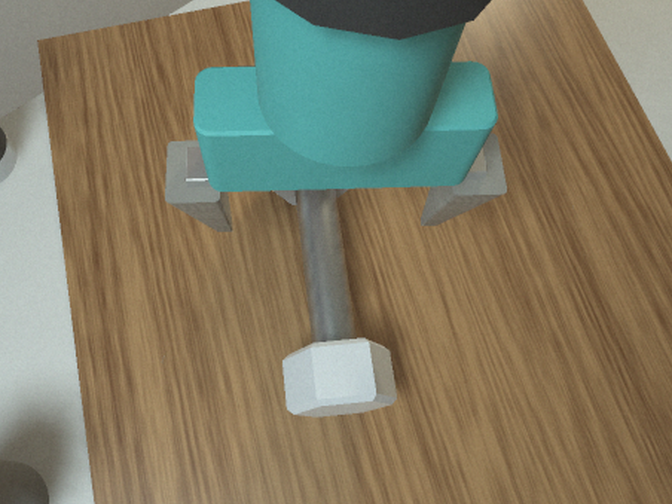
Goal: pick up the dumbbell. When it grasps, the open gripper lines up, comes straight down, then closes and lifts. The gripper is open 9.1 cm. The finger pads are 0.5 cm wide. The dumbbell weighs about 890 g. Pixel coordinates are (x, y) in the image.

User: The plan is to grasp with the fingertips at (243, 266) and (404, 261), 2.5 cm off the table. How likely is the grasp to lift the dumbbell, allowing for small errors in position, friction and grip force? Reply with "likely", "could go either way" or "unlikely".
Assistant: likely
